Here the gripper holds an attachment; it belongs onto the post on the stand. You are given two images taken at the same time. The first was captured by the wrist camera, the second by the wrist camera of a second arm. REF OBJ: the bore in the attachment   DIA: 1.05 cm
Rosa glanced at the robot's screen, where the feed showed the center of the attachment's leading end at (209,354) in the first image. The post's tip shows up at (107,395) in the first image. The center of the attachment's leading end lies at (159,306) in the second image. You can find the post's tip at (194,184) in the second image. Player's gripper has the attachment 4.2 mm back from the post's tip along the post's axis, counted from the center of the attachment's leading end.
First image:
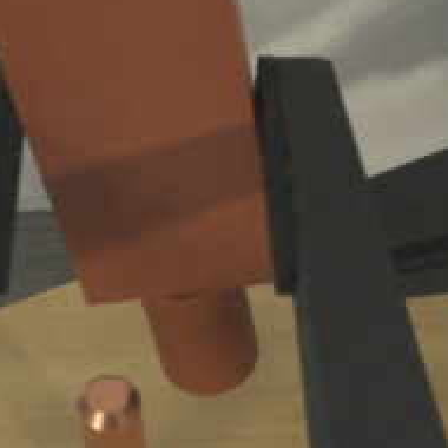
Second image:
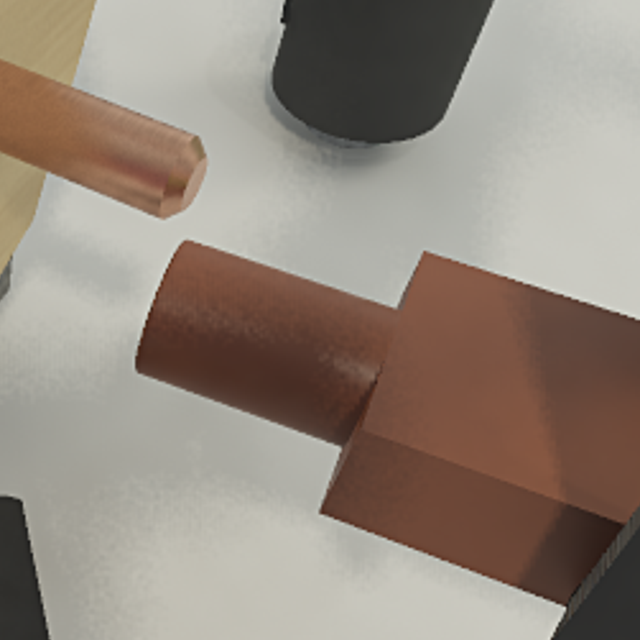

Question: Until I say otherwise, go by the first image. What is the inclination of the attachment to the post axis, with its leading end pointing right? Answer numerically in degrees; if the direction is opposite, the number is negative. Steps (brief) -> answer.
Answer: Leading end at (209,354)
50 mm back along its center line: (145,112)
If it were straight, that would be at (196,111)
The difference has a component of 50.6 px left
At about 8.19 px/mm, that's 50.6 / 8.19 = 6.2 mm
Its tail end leans asin(6.2 / 50) = 7° that way, so its leading end points right
Answer: 7
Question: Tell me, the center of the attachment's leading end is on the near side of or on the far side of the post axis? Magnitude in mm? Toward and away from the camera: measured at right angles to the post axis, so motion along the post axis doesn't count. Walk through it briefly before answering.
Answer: The first image: leading end at (209,354), post at (107,395)
The second image: leading end at (159,306), post at (194,184)
Let g be the gap along the axis, d the offset away from the first image's camera, and s the offset to the right in the first image
s ≈ 15.8 mm
In the first image it looks 3.3 mm out along the axis: 0.56 g + 0.83 d - 0.06 s = 3.3
In the second image it looks 1.8 mm out along the axis: 0.97 g + 0.16 d - 0.17 s = 1.8
Solving: g = 4.3 mm, d = 2.2 mm
Answer: far side, 2.2 mm
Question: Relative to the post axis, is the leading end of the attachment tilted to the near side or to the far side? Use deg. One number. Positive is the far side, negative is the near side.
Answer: -1
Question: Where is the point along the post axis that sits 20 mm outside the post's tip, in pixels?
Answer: (95,313)
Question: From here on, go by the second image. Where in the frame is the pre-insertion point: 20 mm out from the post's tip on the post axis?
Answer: (365,253)
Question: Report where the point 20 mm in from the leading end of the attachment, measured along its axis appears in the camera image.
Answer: (344,370)
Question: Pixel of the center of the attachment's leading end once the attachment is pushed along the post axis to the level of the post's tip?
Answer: (125,290)
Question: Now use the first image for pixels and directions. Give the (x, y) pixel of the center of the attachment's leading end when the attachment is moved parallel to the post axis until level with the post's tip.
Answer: (210,370)
